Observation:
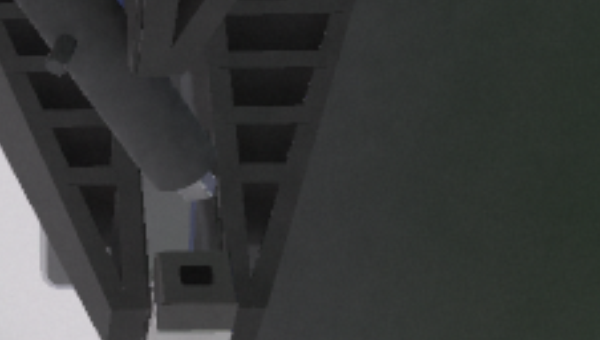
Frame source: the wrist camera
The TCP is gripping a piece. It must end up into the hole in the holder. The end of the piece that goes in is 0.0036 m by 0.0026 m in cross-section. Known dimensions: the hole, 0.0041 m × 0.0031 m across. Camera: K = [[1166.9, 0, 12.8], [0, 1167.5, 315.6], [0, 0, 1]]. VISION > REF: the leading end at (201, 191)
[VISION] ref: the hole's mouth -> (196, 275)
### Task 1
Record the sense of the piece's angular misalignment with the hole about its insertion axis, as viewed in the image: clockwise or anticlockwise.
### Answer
clockwise
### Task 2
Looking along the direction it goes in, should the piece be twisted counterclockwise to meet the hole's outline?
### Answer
Yes.
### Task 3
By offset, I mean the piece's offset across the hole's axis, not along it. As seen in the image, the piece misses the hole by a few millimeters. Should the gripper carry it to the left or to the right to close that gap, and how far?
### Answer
To the right, 1.1 mm
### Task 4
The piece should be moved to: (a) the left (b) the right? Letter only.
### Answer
b
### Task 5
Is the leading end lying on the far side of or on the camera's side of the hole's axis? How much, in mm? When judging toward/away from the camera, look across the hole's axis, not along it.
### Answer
3.5 mm to the far side
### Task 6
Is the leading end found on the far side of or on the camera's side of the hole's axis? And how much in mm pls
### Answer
3.5 mm to the far side
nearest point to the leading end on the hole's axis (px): (207, 215)
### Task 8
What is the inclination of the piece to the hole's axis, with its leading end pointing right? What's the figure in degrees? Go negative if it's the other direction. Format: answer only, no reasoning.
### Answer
33
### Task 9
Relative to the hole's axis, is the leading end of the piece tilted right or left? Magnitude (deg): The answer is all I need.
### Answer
33 degrees right
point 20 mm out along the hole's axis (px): (217, 158)
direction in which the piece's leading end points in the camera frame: [0.55, 0.58, 0.61]
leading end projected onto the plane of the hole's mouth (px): (191, 251)
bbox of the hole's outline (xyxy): [178, 265, 214, 285]
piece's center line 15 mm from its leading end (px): (138, 102)
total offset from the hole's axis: 3.7 mm
